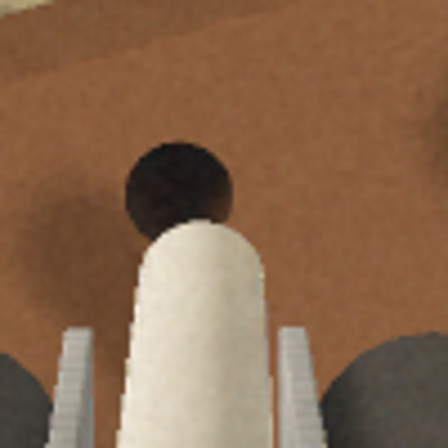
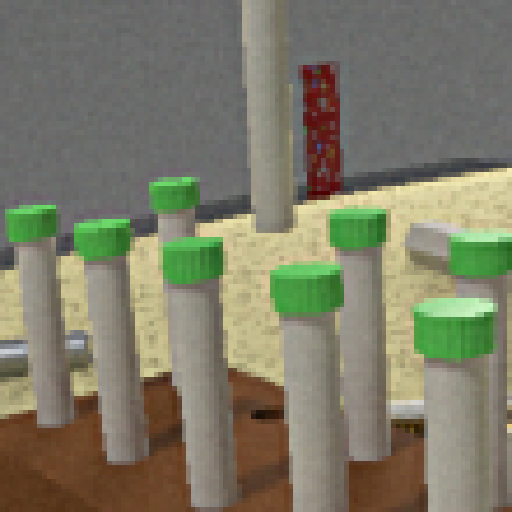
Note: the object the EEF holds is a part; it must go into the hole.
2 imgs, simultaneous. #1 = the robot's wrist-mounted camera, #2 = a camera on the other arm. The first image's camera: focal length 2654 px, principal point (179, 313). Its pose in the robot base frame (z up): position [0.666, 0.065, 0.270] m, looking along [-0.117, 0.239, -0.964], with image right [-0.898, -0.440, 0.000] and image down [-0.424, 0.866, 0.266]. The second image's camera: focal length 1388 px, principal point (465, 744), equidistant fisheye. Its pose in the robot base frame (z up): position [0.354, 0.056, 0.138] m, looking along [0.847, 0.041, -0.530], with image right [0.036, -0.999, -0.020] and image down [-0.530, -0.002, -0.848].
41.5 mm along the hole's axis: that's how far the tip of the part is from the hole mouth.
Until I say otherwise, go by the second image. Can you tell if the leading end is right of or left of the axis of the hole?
Right
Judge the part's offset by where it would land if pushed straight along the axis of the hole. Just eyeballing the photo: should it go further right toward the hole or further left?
It should go further left.
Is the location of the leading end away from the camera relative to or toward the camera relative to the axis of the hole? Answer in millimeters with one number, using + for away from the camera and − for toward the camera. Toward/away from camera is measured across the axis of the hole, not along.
-0.7
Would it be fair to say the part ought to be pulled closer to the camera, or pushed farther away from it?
pushed
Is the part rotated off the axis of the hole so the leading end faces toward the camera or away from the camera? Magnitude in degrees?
Toward, 1 degree
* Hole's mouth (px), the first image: (179, 195)
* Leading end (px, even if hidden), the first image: (201, 279)
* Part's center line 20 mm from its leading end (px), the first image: (199, 354)
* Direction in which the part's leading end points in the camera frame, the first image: [0.02, -0.26, 0.97]
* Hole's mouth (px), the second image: (272, 413)
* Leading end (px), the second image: (275, 229)
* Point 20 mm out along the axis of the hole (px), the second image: (265, 327)
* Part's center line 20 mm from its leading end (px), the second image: (270, 136)
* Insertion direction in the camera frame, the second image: [0.02, 0.85, 0.53]
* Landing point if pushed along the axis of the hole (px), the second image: (288, 413)
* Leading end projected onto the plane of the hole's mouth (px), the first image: (197, 159)
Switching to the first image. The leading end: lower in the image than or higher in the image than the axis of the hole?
Higher
